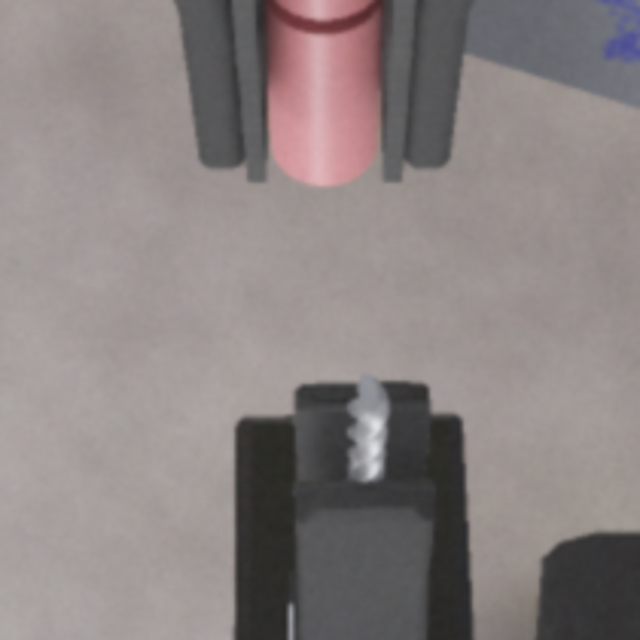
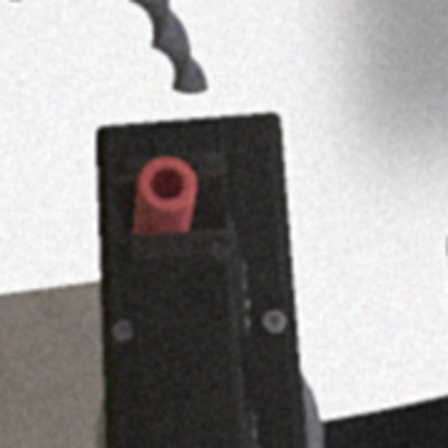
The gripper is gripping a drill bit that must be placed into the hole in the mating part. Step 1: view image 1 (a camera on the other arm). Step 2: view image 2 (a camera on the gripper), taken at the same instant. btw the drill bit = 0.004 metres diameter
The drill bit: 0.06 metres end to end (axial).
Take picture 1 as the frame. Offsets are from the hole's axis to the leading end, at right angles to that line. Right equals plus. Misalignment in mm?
4.0 mm

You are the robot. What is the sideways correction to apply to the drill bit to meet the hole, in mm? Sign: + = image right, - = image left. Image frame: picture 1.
-4.0 mm

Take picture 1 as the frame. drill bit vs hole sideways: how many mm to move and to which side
4.0 mm, left

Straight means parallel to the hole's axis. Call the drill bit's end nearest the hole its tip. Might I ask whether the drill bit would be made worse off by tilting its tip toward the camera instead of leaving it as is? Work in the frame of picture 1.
Yes

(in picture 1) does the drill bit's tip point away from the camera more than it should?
no

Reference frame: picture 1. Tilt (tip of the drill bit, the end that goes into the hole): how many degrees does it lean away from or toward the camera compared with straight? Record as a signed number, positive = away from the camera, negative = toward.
-15°
